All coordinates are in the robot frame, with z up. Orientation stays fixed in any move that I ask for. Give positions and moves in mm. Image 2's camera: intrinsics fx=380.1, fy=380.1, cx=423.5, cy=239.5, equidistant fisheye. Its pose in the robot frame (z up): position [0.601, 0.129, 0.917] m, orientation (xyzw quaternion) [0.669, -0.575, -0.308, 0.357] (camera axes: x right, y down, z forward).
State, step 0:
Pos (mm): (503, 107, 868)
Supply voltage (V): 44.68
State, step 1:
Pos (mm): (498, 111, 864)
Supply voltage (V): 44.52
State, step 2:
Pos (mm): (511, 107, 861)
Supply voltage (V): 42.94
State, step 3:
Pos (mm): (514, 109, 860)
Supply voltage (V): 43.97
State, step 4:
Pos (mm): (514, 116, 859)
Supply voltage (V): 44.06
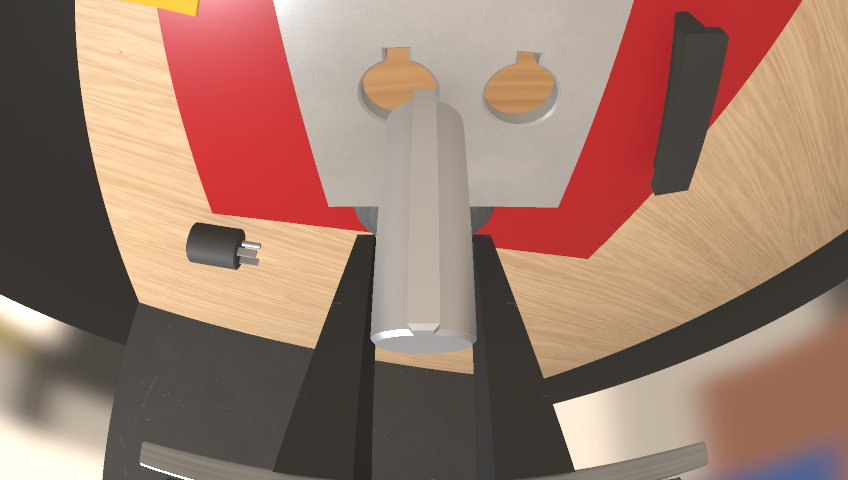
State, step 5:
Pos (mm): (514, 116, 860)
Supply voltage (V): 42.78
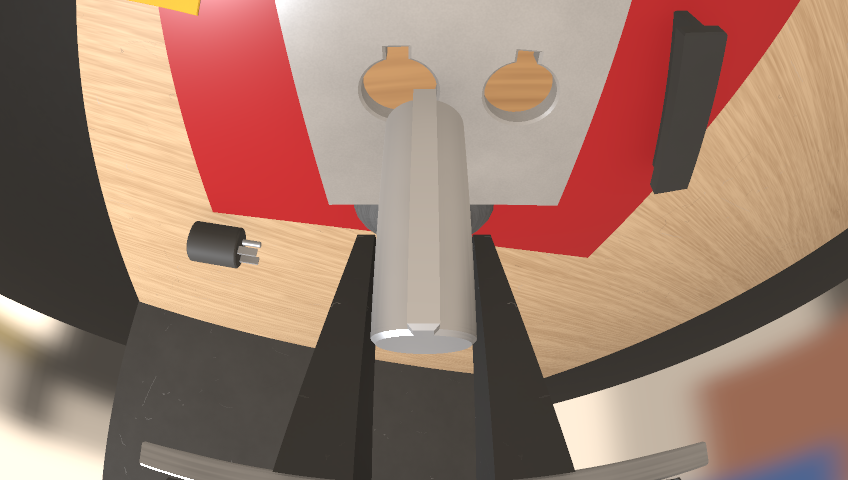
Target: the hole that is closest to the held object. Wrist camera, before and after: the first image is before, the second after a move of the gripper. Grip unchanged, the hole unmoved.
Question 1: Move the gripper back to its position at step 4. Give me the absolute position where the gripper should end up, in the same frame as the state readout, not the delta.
(514, 116, 859)
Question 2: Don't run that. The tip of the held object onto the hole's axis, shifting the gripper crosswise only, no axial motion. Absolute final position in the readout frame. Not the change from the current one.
(519, 126, 860)
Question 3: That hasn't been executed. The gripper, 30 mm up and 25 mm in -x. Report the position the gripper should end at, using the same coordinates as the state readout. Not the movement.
(489, 116, 890)
